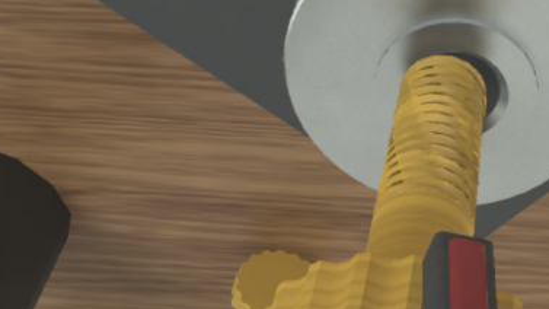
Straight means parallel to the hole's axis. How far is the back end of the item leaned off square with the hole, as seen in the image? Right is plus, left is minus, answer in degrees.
-2°
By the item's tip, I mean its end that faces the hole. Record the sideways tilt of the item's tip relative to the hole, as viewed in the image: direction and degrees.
Right, 2°
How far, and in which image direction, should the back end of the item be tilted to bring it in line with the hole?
2° to the right
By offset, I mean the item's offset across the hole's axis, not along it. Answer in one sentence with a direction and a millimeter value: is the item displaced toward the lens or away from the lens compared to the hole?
It is displaced 3.5 mm toward the lens.
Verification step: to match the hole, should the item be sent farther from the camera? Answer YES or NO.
YES
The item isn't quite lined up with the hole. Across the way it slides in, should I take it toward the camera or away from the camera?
away
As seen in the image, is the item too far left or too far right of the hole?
Too far left
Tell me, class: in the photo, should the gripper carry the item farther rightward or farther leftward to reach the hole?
It should carry it farther rightward.
